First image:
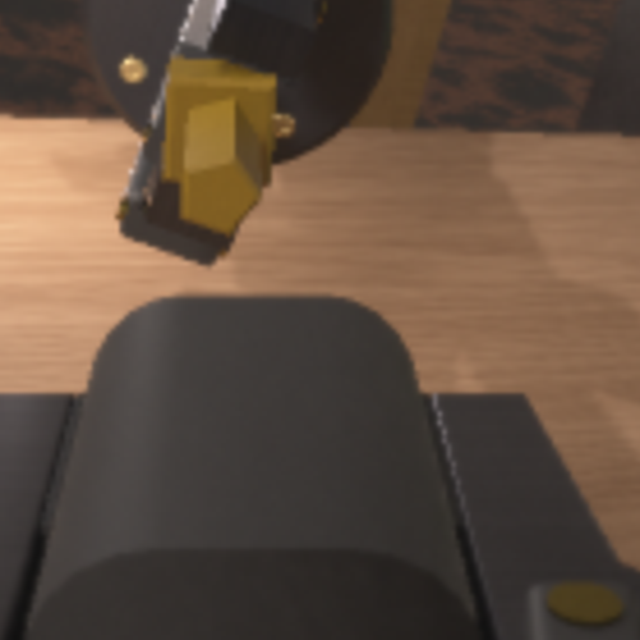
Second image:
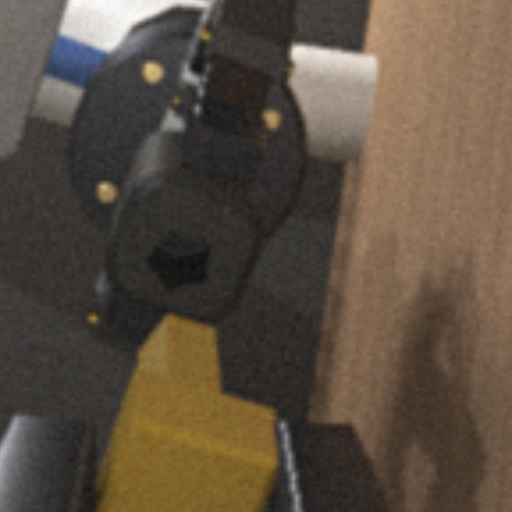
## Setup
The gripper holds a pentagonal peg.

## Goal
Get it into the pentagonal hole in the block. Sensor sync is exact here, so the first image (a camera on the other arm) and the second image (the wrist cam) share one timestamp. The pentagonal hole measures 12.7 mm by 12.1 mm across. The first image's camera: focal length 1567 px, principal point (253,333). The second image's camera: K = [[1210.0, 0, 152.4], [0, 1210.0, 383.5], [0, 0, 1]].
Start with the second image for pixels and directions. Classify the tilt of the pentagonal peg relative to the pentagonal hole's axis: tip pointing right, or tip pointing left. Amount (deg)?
left, 1°
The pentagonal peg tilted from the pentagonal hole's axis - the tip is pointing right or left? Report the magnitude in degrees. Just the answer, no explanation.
left, 1°
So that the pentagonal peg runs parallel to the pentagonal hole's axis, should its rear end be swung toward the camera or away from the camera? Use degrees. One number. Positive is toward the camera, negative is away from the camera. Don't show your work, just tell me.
-1
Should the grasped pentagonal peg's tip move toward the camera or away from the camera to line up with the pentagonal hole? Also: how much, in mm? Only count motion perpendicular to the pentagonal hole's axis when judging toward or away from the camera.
away, 7 mm
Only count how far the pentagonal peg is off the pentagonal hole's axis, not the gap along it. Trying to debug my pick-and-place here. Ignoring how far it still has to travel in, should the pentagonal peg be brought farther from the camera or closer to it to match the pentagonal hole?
Farther
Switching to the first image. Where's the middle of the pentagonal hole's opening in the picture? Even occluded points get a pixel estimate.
(273,431)
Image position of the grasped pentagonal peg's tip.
(218,196)
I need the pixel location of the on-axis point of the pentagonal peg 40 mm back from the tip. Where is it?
(219,123)
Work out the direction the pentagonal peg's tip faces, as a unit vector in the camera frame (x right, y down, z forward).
[0.02, 0.36, -0.93]
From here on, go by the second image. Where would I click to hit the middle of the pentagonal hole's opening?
(180,261)
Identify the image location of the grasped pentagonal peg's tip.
(180,350)
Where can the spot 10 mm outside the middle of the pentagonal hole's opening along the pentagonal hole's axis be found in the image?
(180,276)
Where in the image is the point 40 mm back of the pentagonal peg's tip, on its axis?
(182,472)
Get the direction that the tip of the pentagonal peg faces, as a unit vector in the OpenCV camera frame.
[0.02, -0.36, 0.93]
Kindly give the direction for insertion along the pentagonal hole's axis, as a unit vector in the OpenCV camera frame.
[0.03, -0.37, 0.93]
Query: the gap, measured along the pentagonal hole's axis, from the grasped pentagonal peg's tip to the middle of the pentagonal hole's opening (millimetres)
67 mm
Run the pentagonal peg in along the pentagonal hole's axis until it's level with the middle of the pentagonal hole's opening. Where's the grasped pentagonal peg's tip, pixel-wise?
(183,228)
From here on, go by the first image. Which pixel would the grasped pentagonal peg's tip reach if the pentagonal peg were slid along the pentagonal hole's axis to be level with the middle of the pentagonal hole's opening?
(203,412)
